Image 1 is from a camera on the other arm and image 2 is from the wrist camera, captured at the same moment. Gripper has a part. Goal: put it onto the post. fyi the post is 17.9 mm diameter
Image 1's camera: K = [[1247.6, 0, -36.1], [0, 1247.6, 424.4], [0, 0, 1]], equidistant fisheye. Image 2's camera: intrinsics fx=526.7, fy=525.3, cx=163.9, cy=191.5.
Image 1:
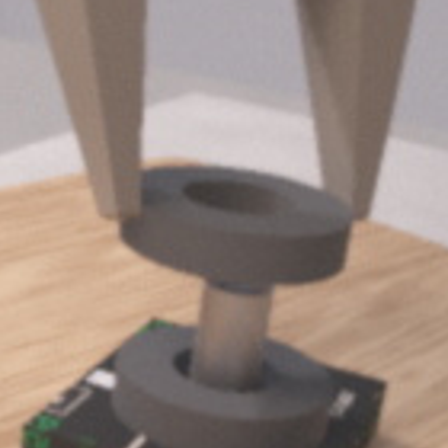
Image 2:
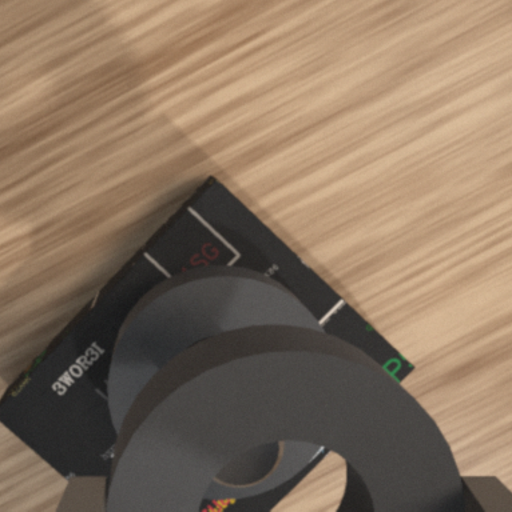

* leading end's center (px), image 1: [232, 244]
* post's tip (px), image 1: [240, 278]
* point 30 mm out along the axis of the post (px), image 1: [257, 162]
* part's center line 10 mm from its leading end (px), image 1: [237, 205]
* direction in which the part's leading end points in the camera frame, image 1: [-0.05, 0.89, 0.46]
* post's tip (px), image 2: [240, 449]
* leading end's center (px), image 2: [268, 476]
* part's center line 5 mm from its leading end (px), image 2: [275, 495]
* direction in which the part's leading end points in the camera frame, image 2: [-0.02, -0.09, 1.00]
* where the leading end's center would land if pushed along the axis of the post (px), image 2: [259, 448]
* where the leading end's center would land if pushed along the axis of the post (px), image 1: [227, 278]
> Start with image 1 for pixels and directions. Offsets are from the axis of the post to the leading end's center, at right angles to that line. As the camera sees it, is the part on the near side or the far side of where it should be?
the near side
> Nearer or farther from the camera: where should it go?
farther
